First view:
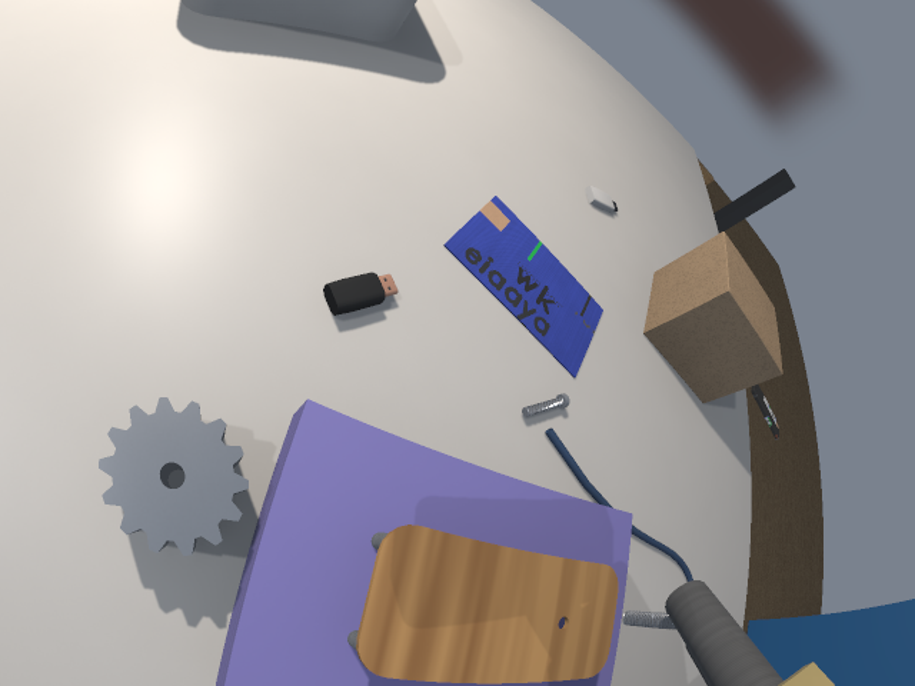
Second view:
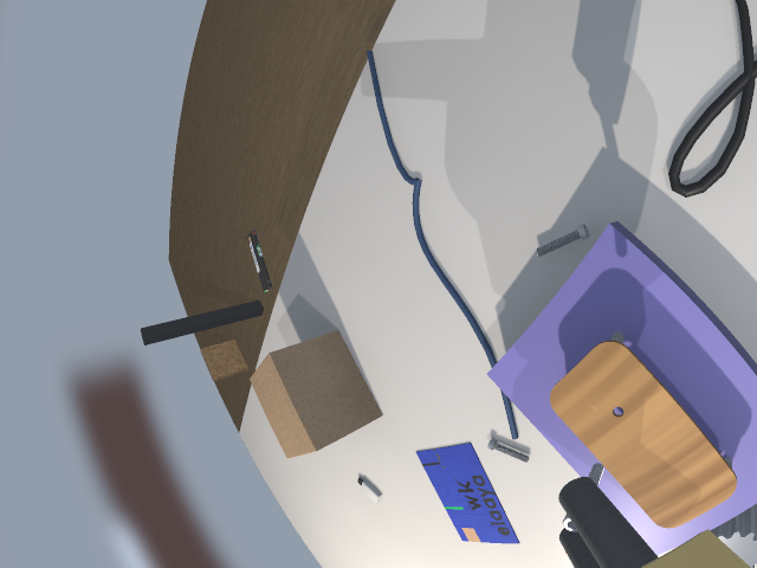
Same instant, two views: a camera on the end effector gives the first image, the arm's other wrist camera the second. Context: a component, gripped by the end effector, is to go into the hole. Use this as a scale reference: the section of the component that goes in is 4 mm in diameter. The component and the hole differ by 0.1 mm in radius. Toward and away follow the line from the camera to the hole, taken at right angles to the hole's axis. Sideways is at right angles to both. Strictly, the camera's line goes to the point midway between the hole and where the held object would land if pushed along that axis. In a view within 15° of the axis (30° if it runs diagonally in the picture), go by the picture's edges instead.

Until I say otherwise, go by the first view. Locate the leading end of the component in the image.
[627, 617]

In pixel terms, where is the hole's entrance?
[563, 623]

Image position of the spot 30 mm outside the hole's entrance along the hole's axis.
[648, 633]

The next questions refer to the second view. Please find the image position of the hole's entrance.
[618, 412]

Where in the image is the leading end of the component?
[598, 467]

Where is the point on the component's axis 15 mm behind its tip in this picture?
[584, 500]

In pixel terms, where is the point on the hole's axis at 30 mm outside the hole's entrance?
[595, 461]

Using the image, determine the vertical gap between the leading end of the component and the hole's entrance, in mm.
25.6

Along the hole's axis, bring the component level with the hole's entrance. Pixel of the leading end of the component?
[617, 425]

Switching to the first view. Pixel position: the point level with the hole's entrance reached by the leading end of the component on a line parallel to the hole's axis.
[556, 610]

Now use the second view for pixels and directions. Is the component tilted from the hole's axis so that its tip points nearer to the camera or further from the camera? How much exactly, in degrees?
1 deg nearer

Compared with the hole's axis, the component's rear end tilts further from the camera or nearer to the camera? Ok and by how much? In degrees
1 deg further

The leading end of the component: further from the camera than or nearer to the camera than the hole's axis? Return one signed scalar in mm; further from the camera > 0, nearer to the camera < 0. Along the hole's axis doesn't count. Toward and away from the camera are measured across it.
5.3

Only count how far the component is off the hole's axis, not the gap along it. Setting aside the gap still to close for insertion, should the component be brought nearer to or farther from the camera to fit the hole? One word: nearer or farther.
nearer

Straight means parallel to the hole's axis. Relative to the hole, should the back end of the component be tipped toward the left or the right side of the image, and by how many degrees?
Toward the left side, 3 degrees

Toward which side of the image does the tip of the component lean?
Left

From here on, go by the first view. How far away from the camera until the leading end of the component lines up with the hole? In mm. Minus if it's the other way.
4.2

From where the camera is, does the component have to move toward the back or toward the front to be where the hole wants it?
back

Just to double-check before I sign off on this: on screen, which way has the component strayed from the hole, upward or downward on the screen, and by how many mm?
Upward, 3.6 mm

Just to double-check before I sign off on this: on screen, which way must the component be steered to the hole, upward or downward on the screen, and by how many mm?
Downward, 3.6 mm
